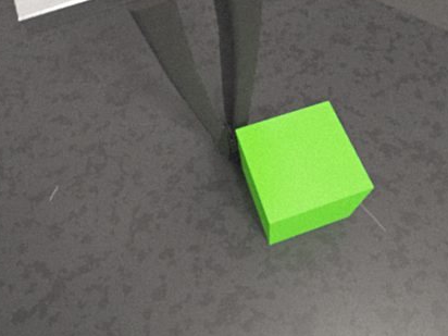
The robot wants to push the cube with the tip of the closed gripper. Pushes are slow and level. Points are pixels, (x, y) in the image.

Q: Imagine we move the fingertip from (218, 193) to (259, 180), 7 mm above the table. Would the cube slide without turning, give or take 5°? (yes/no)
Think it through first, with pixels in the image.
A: In the image, it goes mostly right.
The center of mass is at (297, 177). Projected to the push's height, it's at (294, 188).
The push's line passes above the center of mass.
Pushing right, above the center of mass, turns it clockwise.
Answer: no
